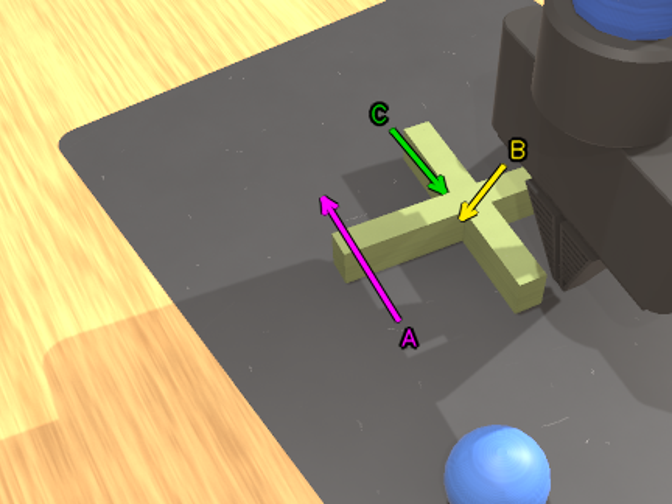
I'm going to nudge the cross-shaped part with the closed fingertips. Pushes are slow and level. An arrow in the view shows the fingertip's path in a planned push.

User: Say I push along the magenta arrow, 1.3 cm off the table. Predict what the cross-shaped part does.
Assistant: It slides, and turns clockwise by about 35° (seen from above).
